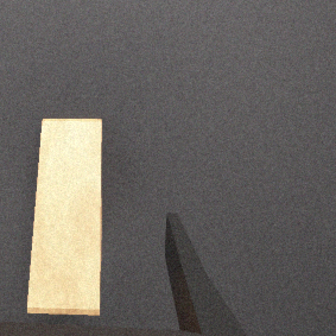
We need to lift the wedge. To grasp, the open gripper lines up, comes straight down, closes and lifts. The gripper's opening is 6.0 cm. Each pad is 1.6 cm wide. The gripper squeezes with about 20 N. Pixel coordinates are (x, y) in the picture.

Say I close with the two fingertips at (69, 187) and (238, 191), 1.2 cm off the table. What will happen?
A finger hits the wedge on the way in.
